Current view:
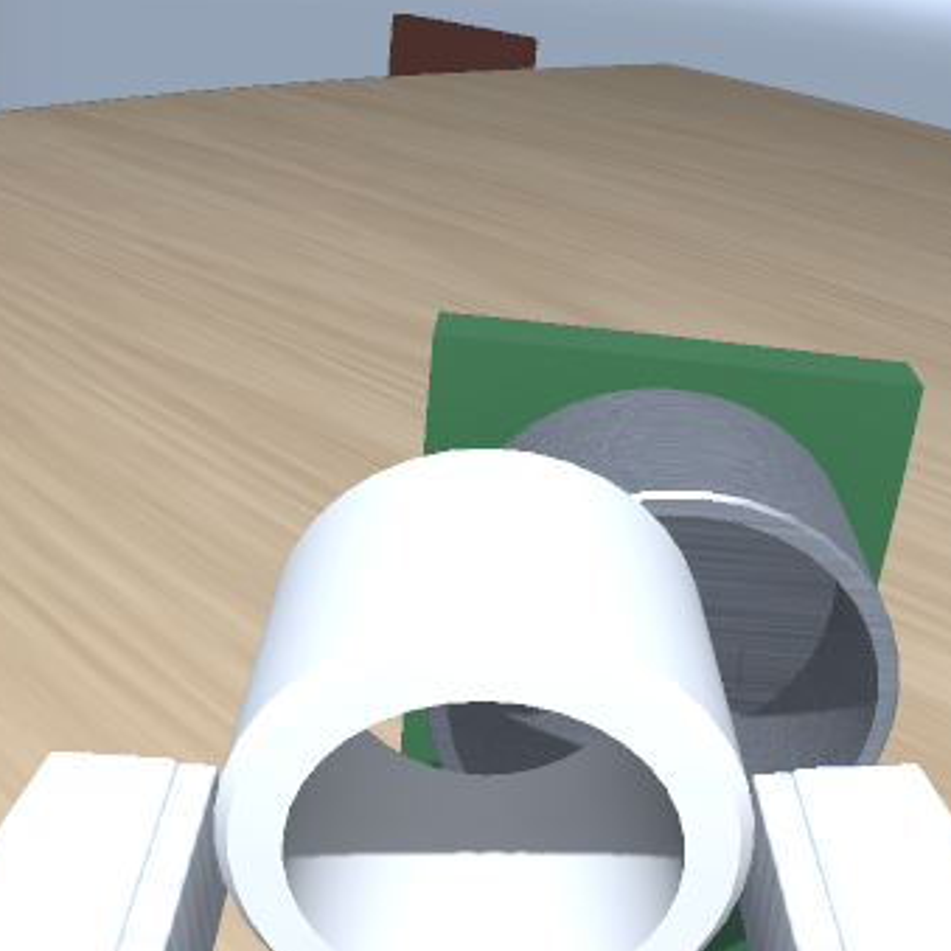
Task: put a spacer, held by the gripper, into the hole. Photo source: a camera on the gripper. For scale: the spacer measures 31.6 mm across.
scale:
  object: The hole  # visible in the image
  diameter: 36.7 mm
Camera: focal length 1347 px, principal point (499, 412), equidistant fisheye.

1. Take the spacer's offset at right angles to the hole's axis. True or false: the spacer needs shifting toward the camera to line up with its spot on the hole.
False
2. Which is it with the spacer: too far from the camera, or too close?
Too close to the camera, 13.4 mm.
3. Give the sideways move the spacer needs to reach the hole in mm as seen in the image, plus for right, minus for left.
+13.8 mm
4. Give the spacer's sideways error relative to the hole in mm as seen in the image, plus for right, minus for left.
-13.8 mm
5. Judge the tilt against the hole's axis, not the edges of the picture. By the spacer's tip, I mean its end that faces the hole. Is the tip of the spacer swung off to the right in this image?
No.
